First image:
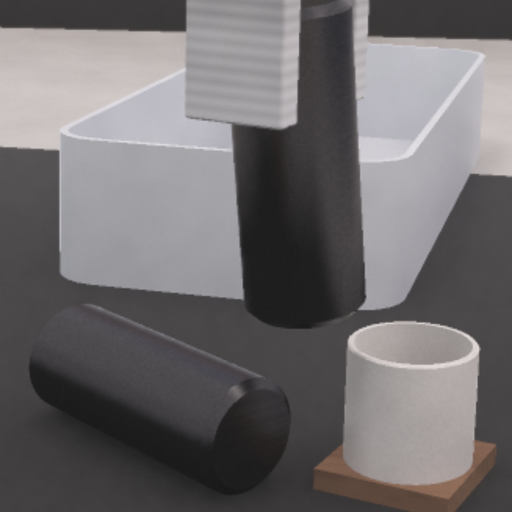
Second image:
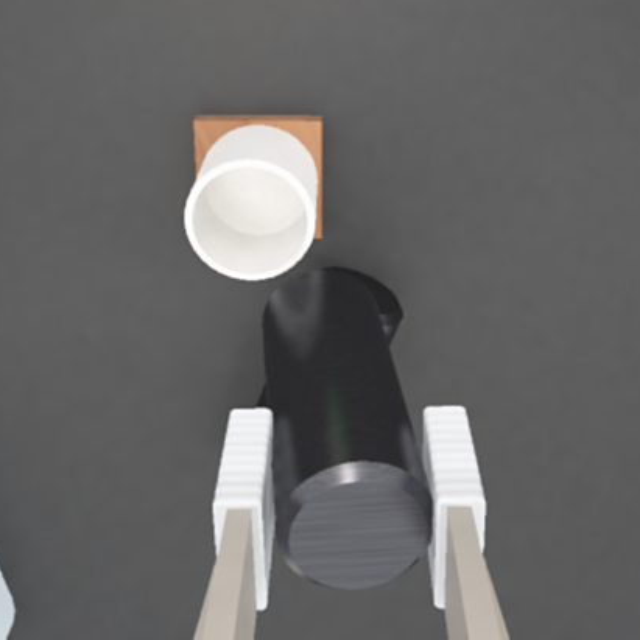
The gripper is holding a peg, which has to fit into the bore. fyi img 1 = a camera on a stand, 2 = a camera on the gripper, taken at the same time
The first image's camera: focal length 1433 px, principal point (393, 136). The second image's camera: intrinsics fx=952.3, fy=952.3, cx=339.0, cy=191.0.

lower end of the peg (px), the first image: (305, 307)
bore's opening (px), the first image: (413, 343)
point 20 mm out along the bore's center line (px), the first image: (417, 257)
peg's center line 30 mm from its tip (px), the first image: (297, 176)
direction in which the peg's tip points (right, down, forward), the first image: [0.04, 0.96, 0.28]
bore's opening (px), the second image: (249, 221)
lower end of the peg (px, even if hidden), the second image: (320, 317)
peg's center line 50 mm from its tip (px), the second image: (345, 461)
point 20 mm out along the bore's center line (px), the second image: (241, 258)
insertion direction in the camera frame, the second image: [0.00, -0.35, 0.93]
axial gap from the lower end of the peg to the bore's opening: 9.8 mm
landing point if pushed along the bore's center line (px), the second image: (320, 297)
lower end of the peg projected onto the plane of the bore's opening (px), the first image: (304, 350)

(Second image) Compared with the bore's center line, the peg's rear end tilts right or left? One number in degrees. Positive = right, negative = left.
+7

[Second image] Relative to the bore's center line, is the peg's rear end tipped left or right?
right

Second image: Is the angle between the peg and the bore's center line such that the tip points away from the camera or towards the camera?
towards

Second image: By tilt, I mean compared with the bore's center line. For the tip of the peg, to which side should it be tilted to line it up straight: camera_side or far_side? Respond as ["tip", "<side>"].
["tip", "far_side"]

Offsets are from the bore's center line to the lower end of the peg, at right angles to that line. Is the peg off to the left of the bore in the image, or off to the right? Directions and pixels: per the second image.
It's off to the right.

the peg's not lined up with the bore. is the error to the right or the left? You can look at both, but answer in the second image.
to the right

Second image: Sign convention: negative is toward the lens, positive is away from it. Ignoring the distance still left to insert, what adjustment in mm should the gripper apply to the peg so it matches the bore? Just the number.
-17.0

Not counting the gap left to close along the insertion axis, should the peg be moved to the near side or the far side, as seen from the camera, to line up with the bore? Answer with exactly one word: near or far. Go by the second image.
near

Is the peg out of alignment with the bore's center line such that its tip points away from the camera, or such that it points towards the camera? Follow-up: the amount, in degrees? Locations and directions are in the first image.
away, 5°

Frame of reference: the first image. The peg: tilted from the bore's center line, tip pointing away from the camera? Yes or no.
yes
